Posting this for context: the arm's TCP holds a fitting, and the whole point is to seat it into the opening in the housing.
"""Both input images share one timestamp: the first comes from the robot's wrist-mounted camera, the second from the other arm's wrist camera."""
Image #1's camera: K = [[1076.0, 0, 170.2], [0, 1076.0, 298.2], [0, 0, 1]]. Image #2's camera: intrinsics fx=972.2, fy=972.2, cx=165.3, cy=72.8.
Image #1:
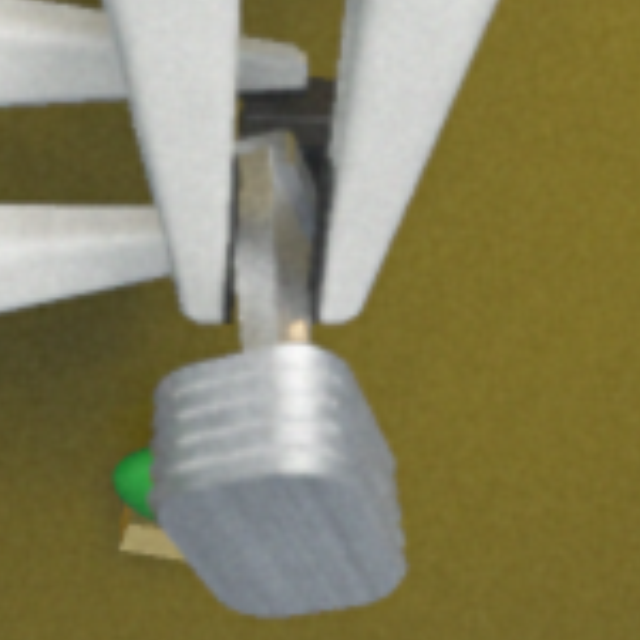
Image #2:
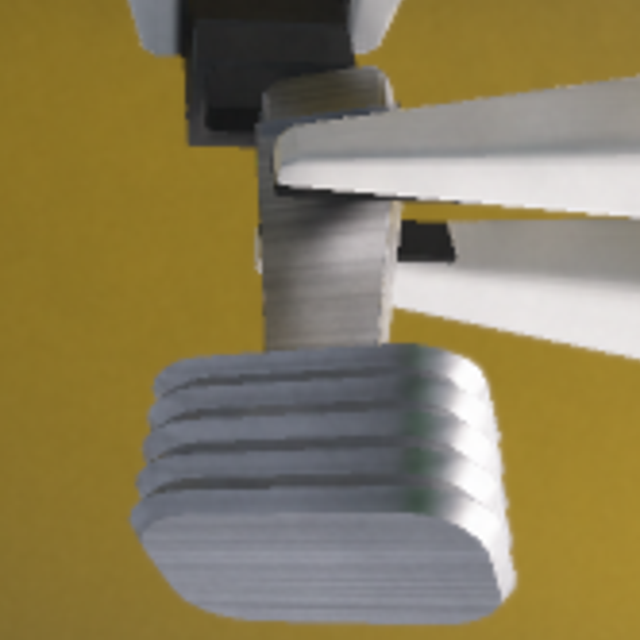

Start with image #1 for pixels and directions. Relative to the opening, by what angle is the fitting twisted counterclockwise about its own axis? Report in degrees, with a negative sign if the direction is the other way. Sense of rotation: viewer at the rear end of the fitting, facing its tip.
23
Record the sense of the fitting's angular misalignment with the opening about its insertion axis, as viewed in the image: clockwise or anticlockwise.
anticlockwise
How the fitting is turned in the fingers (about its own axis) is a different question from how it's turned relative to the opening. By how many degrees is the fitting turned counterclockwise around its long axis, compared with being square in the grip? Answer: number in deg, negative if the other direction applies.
24
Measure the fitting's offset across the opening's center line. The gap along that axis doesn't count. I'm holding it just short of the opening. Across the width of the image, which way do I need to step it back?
To the right.
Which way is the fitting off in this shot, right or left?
It's off to the left.
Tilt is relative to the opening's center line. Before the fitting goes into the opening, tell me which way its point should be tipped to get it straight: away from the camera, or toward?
Away
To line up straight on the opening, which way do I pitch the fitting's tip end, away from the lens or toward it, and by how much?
Away from the lens, 9°
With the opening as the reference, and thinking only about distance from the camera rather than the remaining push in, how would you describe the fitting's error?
Closer to the camera than the target
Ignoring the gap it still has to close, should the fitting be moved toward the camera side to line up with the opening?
No
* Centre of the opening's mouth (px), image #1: x=294, y=206
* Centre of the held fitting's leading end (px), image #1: x=269, y=172
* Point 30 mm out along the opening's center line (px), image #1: x=306, y=327
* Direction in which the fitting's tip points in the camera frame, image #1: [0.04, -0.74, 0.67]
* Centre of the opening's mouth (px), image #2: x=268, y=106
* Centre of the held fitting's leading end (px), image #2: x=332, y=100
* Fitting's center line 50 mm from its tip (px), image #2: x=322, y=426
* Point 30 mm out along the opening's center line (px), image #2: x=291, y=275
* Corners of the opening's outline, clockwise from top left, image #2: x=211, y=70, x=338, y=75, x=322, y=140, x=203, y=135
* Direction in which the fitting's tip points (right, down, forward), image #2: [0.15, -0.65, 0.75]
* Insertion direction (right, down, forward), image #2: [-0.01, -0.66, 0.75]
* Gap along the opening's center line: 0.0031 m
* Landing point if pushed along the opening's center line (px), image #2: x=329, y=85
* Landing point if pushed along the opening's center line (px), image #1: x=269, y=161
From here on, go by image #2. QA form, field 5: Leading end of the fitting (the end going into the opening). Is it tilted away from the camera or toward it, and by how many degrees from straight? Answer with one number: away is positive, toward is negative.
3°
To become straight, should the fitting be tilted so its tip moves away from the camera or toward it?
It should be tilted so its tip moves toward the camera.
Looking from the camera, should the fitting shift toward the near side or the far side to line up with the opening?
Far side
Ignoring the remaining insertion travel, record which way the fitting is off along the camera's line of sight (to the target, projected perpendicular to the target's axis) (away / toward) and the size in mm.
Toward, 2.2 mm
